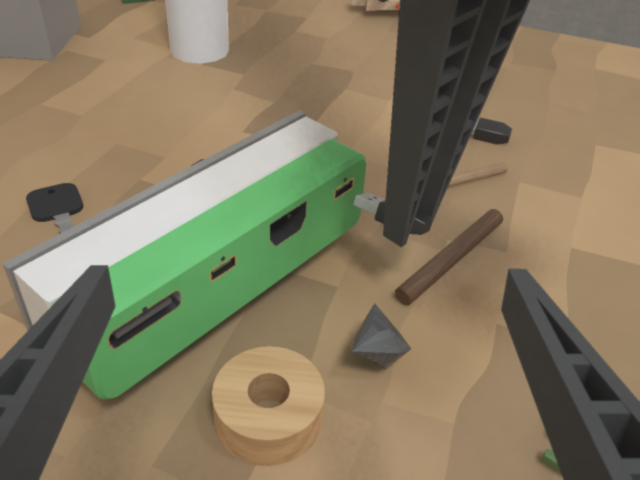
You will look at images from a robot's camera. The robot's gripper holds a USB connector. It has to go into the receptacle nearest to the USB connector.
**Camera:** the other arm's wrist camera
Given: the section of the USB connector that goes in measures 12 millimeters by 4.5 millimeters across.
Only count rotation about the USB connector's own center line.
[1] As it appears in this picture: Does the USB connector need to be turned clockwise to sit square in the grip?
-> No
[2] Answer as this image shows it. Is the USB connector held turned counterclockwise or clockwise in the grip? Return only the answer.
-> Clockwise
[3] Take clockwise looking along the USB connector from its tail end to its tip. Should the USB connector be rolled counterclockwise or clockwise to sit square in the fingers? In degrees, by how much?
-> 23° counterclockwise
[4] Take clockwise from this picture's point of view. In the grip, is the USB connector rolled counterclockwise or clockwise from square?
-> Clockwise
